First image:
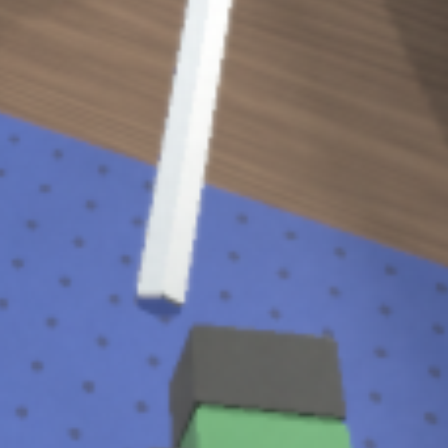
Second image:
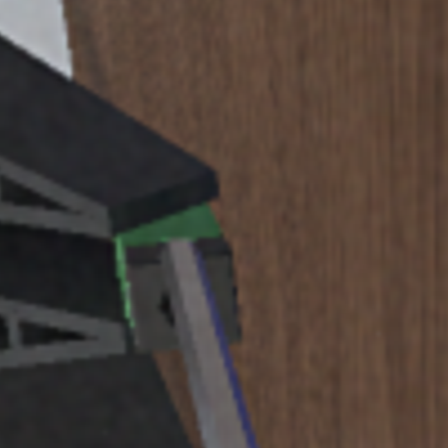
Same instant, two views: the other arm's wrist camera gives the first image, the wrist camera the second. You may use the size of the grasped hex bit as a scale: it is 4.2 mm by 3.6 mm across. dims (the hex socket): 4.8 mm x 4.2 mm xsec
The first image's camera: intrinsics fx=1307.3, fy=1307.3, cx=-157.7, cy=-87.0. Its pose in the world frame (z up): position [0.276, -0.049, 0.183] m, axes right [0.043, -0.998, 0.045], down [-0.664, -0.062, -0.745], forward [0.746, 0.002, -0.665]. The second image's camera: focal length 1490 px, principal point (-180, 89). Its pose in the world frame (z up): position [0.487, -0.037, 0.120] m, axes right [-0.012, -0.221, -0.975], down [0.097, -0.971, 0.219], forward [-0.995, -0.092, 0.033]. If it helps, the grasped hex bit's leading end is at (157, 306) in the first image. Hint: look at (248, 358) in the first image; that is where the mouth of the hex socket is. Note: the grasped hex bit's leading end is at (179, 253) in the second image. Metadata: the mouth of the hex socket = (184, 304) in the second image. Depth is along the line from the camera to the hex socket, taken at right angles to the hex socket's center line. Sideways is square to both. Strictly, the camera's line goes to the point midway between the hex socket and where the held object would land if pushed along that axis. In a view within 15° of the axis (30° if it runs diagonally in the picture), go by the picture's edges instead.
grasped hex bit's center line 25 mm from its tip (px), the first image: (199, 55)
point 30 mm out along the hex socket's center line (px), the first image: (221, 42)
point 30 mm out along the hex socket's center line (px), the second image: (226, 418)
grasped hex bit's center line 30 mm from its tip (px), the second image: (223, 419)
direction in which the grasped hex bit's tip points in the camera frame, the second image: [0.10, -0.37, 0.92]
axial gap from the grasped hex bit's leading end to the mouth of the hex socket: 0.34 cm
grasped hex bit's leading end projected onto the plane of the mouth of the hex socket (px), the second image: (175, 244)
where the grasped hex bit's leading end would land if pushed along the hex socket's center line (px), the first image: (159, 348)

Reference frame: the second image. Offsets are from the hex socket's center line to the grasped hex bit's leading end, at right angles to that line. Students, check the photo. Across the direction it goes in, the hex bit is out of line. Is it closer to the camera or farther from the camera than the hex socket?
Closer

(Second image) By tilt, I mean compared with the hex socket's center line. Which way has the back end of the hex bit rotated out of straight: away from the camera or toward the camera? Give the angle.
Away from the camera, 10.2°

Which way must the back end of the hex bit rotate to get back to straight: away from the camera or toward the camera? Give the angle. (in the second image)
Toward the camera, 10.2°

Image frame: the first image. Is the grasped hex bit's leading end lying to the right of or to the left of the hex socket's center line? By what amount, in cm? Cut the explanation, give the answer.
left, 0.66 cm

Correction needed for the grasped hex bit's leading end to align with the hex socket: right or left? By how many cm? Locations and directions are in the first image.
right, 0.66 cm
